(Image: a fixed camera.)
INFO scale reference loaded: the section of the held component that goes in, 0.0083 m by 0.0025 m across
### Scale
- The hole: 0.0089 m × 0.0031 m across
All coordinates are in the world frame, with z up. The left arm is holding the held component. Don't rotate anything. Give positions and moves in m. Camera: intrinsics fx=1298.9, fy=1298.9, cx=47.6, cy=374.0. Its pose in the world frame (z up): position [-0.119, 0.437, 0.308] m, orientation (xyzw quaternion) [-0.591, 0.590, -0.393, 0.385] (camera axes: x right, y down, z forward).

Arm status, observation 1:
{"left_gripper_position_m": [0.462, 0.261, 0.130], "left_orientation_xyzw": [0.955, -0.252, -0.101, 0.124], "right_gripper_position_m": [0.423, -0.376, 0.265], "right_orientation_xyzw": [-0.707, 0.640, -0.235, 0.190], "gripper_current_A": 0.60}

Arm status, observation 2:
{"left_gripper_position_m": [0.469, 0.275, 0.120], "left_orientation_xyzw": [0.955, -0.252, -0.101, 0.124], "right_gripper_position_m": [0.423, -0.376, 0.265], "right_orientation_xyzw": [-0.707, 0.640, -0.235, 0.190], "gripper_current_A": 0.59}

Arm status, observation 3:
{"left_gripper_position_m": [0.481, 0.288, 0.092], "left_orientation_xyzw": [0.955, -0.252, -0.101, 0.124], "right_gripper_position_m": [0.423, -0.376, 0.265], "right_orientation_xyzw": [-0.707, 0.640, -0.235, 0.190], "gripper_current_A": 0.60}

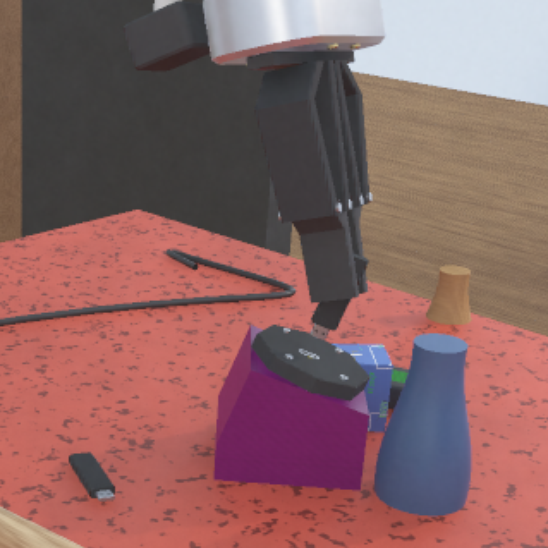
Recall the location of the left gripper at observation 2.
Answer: [0.469, 0.275, 0.120]

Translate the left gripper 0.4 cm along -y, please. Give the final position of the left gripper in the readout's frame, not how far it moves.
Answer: [0.481, 0.284, 0.092]
